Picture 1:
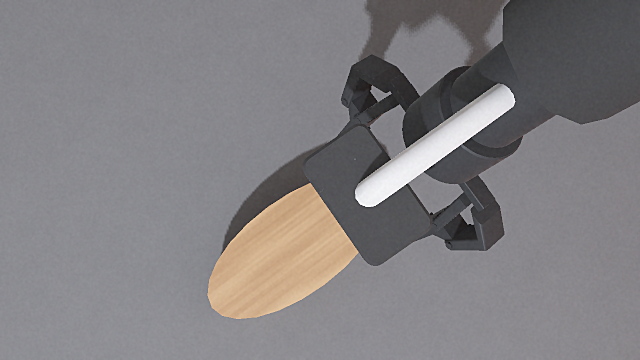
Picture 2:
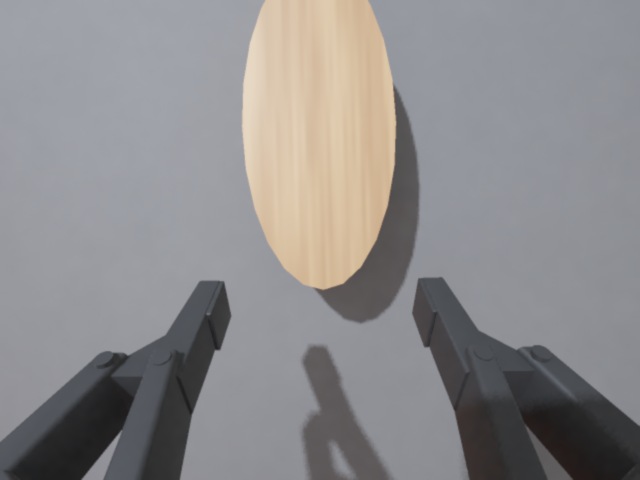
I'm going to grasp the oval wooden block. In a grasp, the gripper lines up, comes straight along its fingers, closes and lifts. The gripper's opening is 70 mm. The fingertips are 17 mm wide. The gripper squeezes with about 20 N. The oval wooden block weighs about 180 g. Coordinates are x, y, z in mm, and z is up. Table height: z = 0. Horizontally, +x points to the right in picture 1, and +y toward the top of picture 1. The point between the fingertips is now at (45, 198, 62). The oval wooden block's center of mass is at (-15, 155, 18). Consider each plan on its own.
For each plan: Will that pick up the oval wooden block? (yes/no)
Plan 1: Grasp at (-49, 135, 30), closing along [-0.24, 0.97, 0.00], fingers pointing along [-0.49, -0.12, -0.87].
no
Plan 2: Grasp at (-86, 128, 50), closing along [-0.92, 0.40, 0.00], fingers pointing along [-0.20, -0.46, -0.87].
no
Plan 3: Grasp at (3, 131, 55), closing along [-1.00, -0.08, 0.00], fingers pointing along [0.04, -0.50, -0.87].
no
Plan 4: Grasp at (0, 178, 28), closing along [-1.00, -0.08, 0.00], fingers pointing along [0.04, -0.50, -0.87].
no
